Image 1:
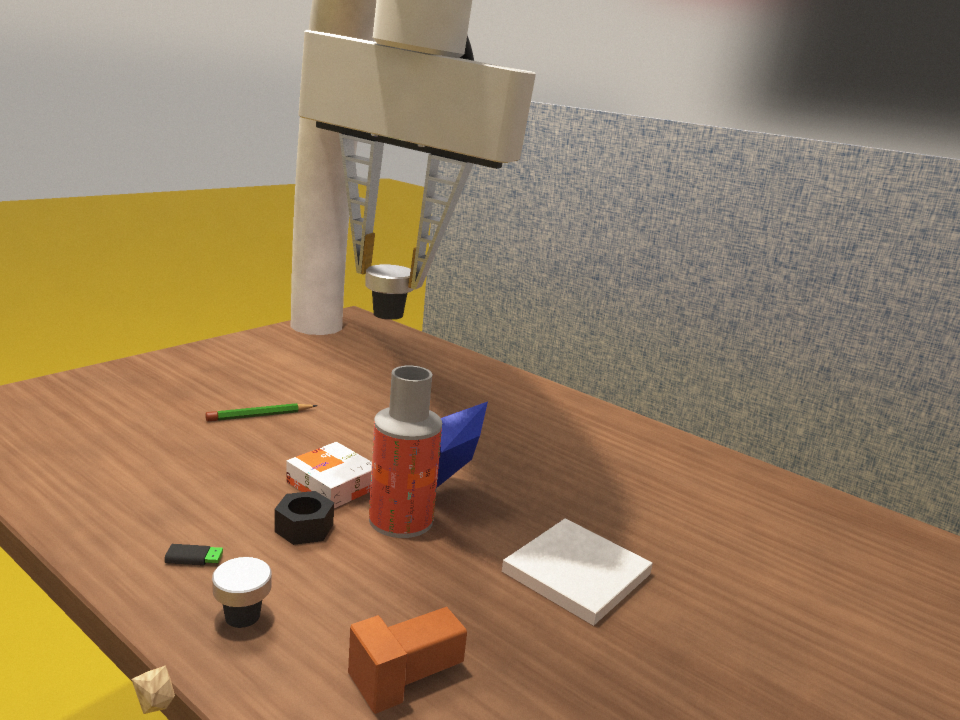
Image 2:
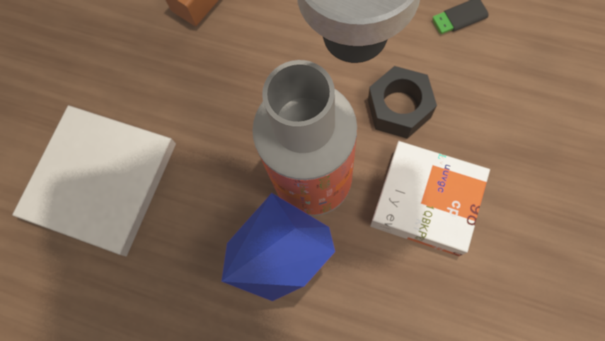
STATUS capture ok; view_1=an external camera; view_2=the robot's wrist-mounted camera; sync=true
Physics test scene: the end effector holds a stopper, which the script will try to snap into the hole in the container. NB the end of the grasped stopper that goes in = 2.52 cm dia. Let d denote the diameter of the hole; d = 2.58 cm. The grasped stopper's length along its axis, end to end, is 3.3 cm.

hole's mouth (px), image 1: (412, 373)
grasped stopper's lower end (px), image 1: (388, 314)
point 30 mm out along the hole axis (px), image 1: (414, 334)
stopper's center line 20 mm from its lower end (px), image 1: (389, 288)
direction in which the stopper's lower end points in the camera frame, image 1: [-0.10, 0.93, 0.36]
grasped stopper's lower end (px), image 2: (355, 34)
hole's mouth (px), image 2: (298, 92)
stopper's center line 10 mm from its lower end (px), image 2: (356, 15)
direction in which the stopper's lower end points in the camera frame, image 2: [0.06, 0.28, 0.96]
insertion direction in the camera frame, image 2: [0.06, 0.28, 0.96]
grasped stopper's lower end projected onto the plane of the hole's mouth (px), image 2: (351, 90)
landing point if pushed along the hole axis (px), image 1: (385, 366)

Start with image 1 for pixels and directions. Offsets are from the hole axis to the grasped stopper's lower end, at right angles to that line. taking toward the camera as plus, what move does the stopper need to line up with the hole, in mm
+8.7 mm
